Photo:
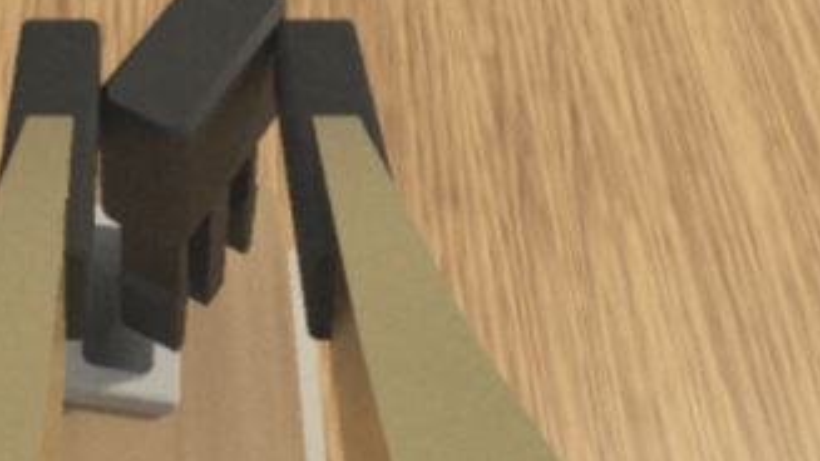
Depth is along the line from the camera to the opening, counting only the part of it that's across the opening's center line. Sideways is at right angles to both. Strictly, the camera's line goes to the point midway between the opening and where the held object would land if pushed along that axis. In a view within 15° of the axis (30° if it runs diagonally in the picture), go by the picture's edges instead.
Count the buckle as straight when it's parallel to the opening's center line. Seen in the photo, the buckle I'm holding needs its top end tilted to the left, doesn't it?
No
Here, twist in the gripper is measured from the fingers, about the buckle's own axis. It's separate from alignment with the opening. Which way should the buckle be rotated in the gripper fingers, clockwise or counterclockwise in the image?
Counterclockwise
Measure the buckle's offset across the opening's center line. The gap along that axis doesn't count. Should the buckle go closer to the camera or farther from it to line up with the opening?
Closer
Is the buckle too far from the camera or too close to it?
Too far from the camera, by 2.7 mm.
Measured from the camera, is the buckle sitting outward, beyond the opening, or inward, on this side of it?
Outward
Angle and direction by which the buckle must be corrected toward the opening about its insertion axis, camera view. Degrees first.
31.9° counterclockwise
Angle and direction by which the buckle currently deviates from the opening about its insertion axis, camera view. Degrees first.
31.9° clockwise
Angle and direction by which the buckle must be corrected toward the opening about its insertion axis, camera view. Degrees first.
31.9° counterclockwise
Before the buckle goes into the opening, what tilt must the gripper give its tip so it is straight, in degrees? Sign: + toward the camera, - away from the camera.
+9.3°
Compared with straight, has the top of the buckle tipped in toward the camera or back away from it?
It has tipped 9.3 degrees in toward the camera.
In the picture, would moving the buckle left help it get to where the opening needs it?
Yes
